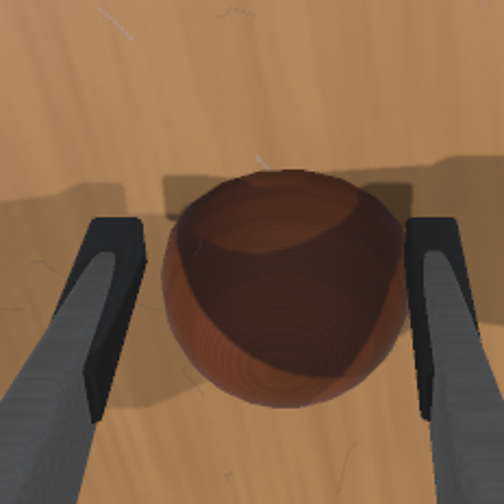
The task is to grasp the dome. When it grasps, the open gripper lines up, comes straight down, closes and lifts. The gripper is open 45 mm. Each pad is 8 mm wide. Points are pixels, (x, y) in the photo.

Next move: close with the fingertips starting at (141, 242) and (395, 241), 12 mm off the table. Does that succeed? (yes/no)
no
